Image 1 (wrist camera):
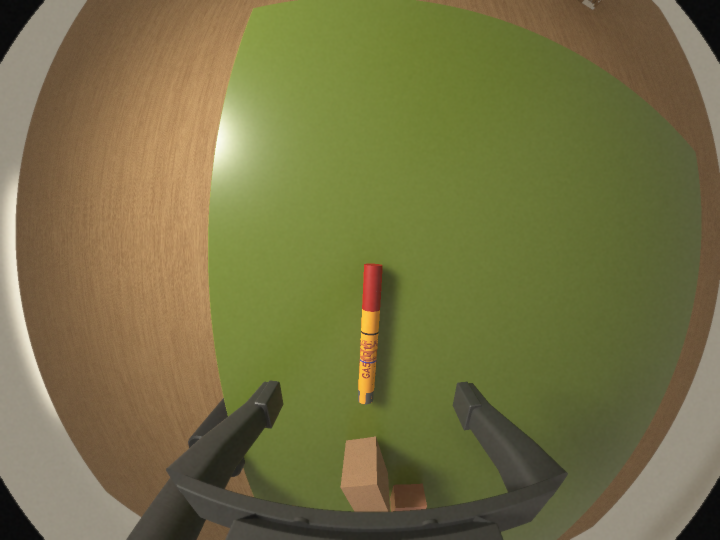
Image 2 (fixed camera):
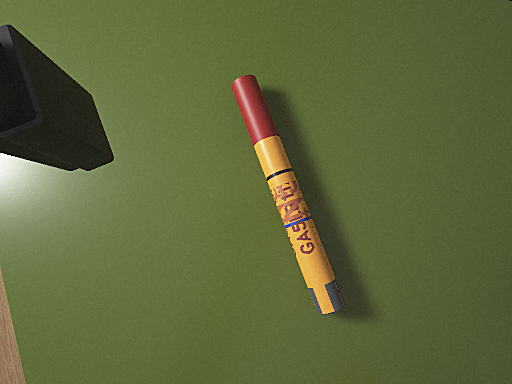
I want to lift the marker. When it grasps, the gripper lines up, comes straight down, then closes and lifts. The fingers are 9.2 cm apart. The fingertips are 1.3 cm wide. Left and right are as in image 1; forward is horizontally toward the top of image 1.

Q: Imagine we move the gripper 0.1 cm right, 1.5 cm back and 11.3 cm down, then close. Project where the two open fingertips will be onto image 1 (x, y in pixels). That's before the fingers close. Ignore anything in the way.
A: [321, 338] and [418, 338]

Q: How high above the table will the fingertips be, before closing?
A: 0.7 cm

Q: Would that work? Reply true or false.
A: true
